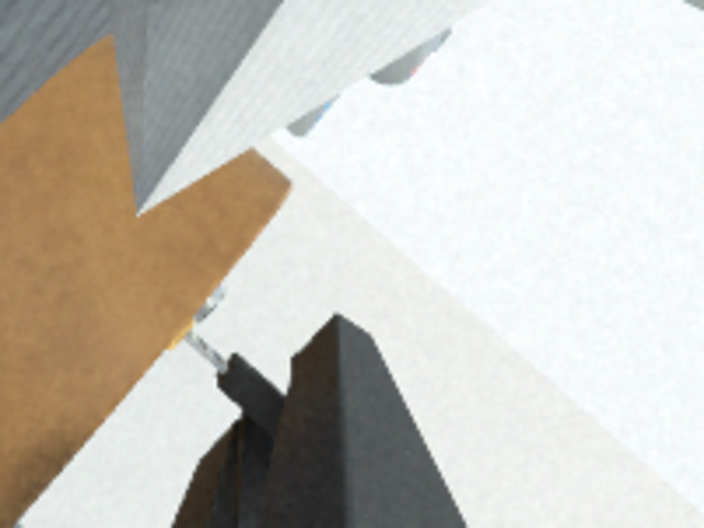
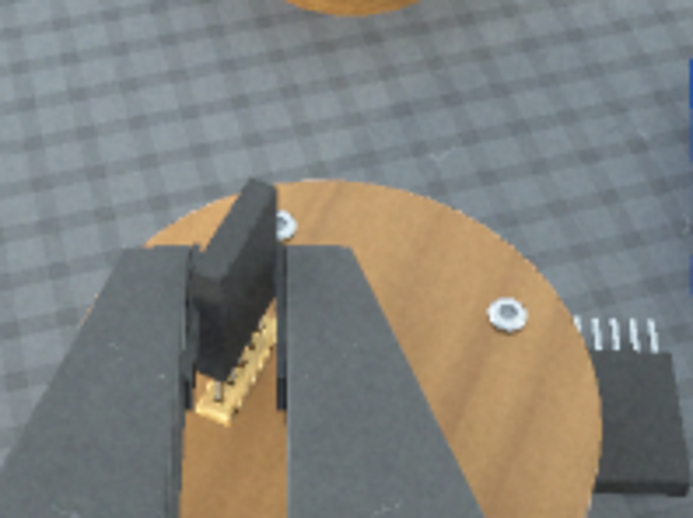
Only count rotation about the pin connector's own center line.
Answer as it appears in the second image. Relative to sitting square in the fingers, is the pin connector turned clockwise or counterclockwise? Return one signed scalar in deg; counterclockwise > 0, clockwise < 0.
-26
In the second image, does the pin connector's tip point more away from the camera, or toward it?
away
